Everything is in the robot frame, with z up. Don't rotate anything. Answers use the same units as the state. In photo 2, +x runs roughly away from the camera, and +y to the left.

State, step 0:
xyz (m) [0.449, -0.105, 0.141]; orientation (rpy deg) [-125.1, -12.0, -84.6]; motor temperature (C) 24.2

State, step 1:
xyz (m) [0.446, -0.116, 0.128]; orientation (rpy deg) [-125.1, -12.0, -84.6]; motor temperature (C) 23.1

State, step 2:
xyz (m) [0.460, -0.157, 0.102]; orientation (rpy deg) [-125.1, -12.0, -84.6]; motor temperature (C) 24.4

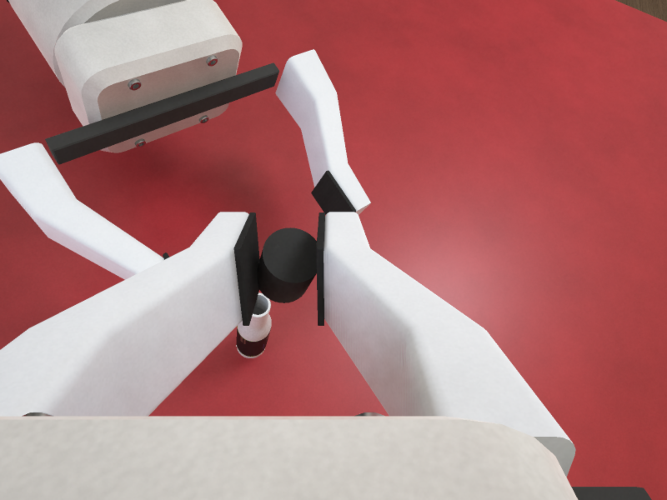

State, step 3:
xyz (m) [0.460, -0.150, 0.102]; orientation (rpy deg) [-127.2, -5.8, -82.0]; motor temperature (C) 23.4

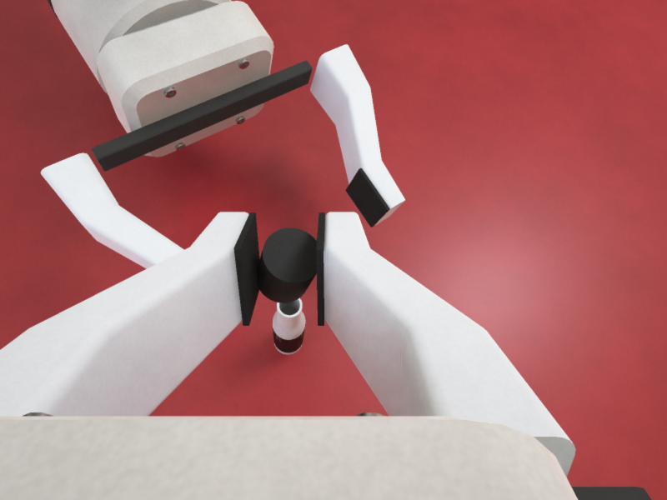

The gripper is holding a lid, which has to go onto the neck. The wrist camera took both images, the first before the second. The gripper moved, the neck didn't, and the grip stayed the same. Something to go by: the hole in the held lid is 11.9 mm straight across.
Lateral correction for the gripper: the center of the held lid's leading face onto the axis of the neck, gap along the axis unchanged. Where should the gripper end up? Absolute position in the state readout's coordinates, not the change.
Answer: [0.465, -0.152, 0.102]
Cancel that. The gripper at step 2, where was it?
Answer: [0.460, -0.157, 0.102]
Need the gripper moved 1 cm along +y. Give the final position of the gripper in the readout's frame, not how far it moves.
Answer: [0.460, -0.140, 0.102]
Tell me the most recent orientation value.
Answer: [-127.2, -5.8, -82.0]
